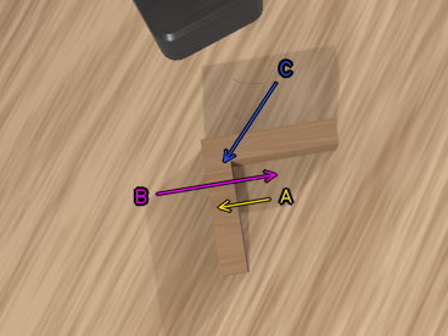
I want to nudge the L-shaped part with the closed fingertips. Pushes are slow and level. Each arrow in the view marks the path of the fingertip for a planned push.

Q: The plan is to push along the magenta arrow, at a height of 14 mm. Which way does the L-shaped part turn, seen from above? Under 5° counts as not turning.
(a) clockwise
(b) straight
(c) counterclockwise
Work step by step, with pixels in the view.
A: The push goes from (157, 194) to (275, 174).
In the view, it goes mostly right.
The center of mass is at (251, 178).
The push's line passes through the center of mass.
Pushing right, through the center of mass, slides it with almost no turn.
Answer: b
